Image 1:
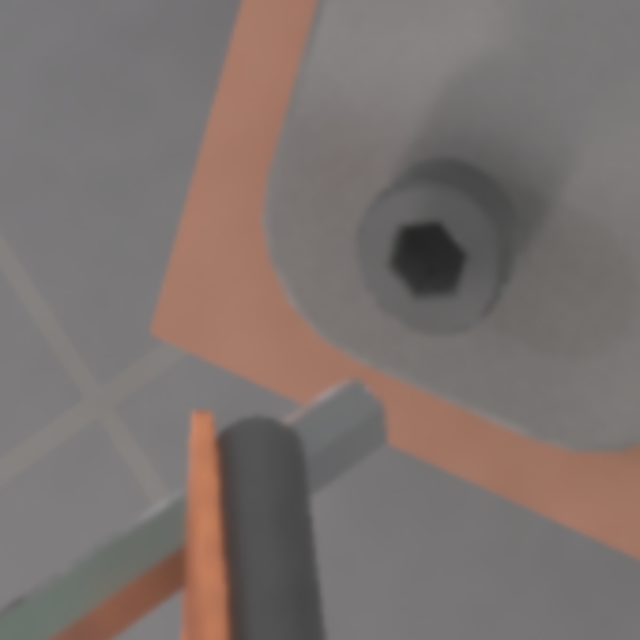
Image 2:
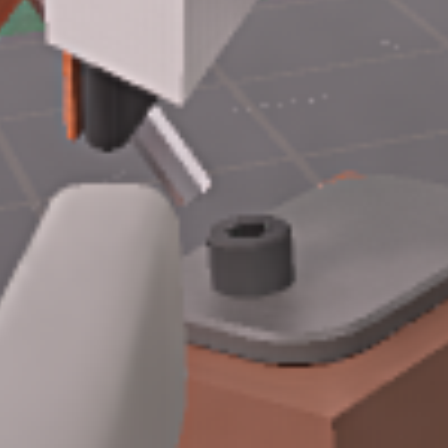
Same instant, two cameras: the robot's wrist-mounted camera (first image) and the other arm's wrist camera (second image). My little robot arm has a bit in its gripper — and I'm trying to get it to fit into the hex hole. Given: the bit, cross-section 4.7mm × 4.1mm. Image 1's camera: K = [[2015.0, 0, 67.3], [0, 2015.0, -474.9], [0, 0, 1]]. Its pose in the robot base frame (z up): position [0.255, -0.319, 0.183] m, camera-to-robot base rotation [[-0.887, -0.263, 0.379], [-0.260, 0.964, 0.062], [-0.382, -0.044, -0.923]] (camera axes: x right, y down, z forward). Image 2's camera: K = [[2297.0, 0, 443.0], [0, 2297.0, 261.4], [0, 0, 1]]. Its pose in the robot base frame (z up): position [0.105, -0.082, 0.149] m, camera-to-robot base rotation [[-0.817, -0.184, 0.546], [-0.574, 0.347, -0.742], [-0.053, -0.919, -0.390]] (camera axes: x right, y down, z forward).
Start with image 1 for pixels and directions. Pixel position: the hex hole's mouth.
(427, 259)
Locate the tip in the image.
(364, 410)
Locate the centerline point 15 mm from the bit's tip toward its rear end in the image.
(198, 526)
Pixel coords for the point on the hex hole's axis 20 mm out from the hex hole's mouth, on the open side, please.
(351, 362)
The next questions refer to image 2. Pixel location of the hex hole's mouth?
(248, 229)
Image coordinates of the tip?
(195, 195)
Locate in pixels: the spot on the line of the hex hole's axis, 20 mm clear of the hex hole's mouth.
(233, 66)
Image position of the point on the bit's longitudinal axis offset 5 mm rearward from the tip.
(170, 161)
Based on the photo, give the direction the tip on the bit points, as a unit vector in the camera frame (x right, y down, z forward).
[0.52, 0.77, 0.37]
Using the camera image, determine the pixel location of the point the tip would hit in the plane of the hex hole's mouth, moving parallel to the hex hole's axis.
(201, 252)
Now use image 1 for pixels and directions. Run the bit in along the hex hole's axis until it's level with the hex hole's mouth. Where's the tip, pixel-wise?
(390, 372)
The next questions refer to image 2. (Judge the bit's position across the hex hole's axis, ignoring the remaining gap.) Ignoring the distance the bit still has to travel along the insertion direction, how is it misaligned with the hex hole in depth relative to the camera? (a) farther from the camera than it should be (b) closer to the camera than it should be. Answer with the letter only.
b
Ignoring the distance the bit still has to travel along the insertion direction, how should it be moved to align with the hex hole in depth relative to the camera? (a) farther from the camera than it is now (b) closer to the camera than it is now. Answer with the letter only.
a
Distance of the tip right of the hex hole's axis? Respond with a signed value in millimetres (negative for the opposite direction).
-5.7
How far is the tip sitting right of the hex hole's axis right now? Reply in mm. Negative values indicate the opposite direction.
-5.7
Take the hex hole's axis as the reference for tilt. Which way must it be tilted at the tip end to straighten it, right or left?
left
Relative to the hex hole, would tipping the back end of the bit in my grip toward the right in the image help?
Yes
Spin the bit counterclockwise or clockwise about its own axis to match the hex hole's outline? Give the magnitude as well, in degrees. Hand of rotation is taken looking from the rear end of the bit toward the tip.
18 degrees clockwise
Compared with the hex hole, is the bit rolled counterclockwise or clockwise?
counterclockwise
